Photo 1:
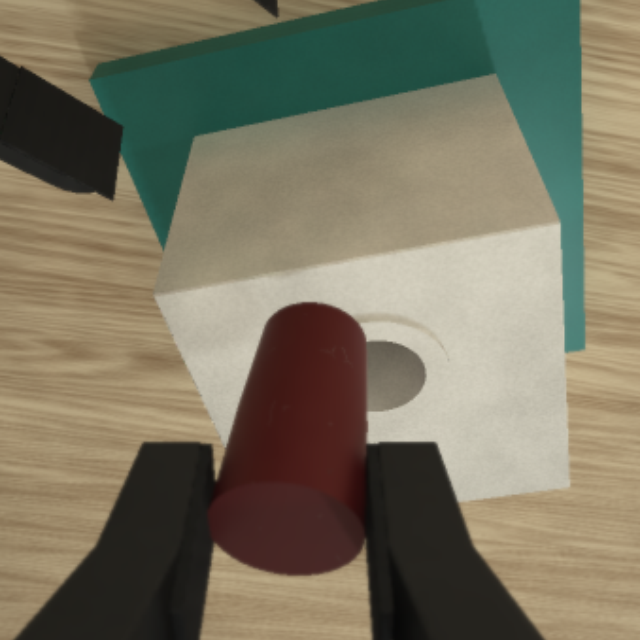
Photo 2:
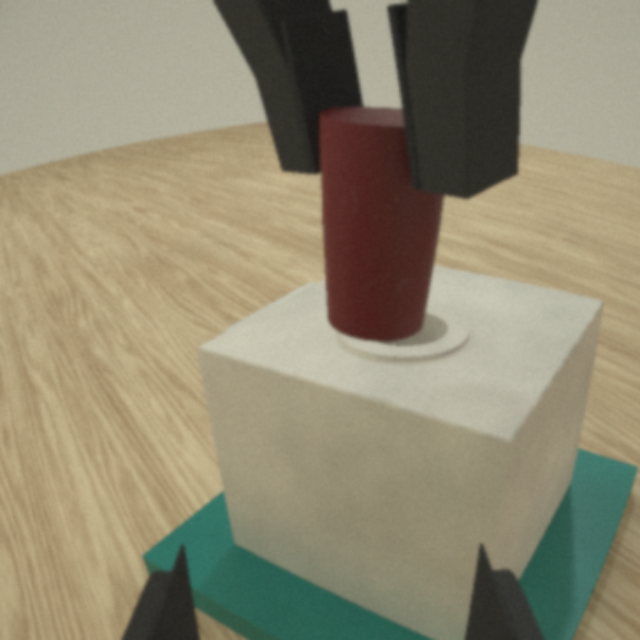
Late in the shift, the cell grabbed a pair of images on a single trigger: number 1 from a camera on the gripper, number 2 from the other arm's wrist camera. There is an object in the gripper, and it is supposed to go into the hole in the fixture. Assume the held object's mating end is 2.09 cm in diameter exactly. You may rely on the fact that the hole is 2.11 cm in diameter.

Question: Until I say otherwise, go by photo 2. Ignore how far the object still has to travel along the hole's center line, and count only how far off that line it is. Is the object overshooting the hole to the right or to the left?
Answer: left

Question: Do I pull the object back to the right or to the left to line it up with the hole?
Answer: right

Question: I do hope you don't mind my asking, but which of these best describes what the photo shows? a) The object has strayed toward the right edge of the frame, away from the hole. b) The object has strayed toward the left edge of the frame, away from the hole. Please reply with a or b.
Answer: b

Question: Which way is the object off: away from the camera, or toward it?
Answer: toward

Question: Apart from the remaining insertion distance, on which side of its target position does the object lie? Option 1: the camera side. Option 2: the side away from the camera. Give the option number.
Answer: 1

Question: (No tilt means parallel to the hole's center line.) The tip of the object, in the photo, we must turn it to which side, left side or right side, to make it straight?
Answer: right

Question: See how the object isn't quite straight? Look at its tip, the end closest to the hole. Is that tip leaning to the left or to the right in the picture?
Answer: Left

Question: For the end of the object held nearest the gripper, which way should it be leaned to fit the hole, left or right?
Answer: left

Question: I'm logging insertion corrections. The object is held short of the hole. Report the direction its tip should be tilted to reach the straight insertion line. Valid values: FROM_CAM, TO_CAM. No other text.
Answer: TO_CAM

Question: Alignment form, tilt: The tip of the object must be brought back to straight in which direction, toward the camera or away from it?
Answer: The tip must be brought back 4° toward the camera.
